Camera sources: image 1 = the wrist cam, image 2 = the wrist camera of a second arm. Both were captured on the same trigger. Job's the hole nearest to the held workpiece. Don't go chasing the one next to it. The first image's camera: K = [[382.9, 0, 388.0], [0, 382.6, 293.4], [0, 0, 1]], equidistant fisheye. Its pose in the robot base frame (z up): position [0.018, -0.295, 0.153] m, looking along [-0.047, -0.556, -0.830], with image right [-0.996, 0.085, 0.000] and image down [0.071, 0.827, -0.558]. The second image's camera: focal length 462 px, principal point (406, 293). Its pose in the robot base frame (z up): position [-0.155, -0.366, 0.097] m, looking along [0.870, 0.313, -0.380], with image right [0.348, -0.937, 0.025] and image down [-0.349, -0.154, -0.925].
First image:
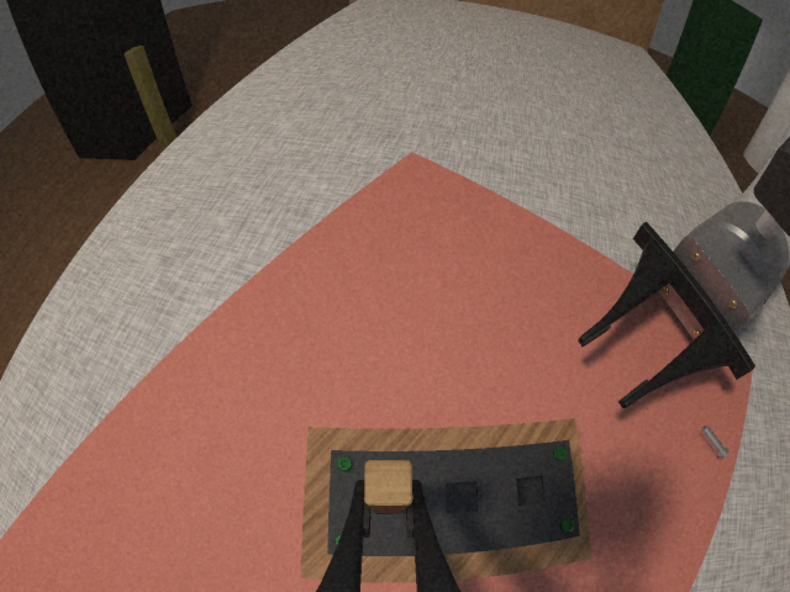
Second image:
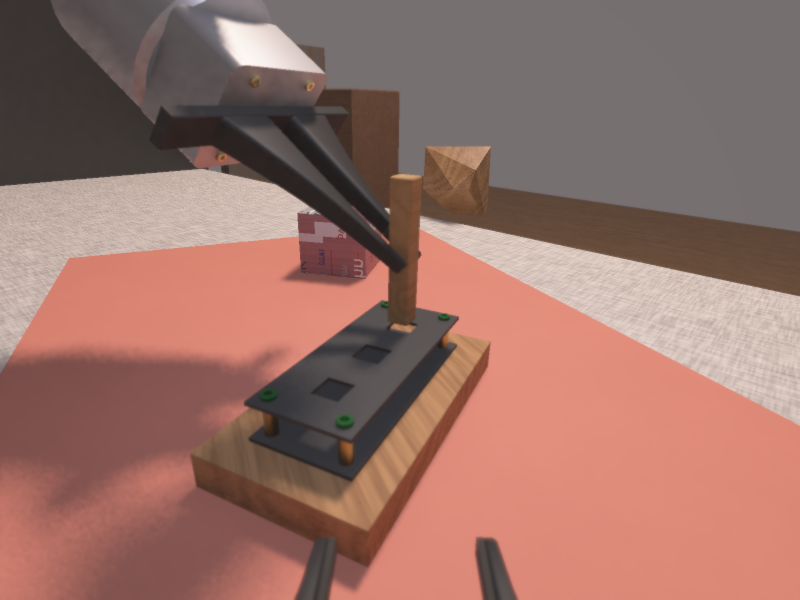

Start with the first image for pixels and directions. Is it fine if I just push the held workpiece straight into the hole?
Yes. It's lined up and straight, so guide it straight in.
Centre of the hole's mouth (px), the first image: (388, 499)
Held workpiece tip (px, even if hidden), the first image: (388, 500)
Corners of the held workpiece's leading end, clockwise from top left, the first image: (375, 488), (401, 488), (401, 512), (375, 512)
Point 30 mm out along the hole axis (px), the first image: (388, 494)
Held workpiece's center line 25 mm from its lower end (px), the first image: (388, 495)
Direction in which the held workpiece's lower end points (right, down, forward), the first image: [0.00, 0.57, 0.82]
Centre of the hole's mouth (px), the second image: (402, 326)
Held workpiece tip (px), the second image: (401, 320)
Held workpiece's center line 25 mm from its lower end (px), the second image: (403, 266)
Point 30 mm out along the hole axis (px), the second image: (403, 262)
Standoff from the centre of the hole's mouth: 3 mm
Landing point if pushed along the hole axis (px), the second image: (401, 326)
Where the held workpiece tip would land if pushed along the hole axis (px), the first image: (388, 500)
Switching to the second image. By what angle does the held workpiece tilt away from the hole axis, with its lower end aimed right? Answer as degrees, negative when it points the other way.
0
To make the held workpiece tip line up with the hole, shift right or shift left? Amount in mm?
0 mm
